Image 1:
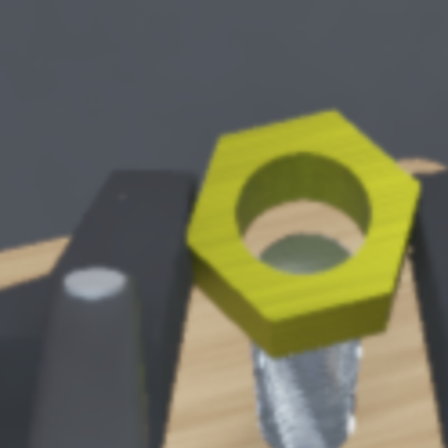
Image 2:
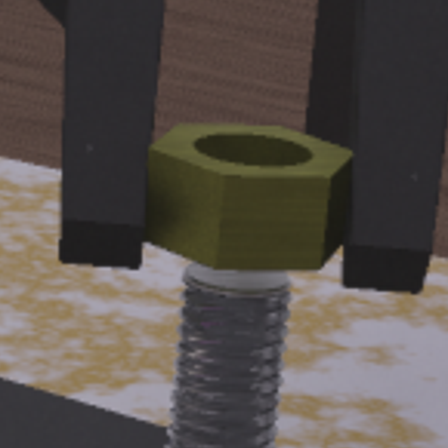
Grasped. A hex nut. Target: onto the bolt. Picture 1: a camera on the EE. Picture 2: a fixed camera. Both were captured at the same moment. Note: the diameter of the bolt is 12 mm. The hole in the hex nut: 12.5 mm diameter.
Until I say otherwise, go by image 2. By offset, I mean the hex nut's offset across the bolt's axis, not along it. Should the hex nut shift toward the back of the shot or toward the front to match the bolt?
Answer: Toward the back

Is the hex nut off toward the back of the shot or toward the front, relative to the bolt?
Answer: Toward the front
